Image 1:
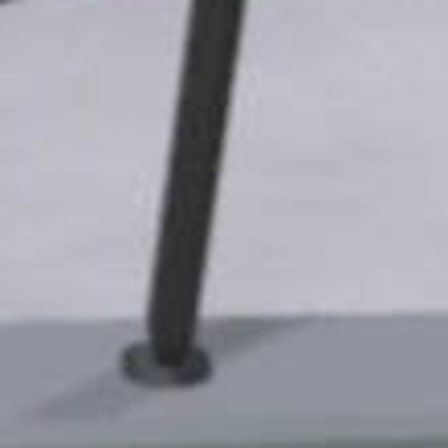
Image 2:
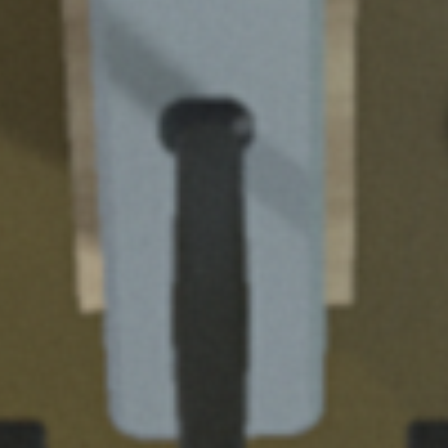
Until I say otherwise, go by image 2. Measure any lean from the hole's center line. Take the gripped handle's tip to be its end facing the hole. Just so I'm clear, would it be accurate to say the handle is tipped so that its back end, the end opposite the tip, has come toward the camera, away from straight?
Yes
